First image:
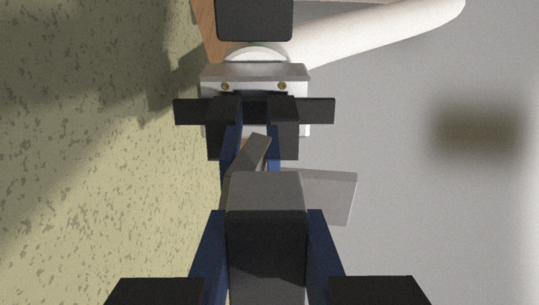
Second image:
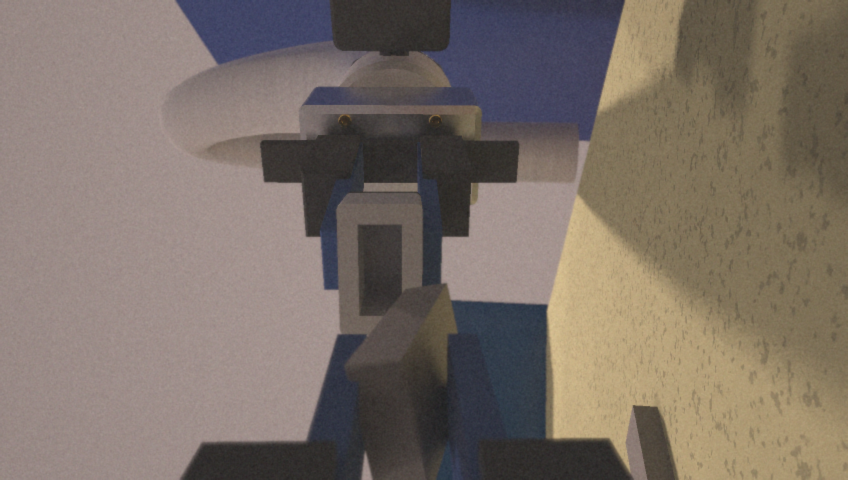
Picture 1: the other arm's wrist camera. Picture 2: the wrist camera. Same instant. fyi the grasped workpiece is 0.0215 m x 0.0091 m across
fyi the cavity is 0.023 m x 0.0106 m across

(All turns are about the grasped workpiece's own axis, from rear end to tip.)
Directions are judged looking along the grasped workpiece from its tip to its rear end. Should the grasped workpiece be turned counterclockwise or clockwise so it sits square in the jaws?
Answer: counterclockwise
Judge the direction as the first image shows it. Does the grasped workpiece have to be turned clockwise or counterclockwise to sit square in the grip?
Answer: counterclockwise
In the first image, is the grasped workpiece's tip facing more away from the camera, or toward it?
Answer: toward
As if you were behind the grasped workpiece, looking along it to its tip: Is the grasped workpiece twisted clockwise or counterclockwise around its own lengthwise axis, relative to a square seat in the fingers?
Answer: counterclockwise
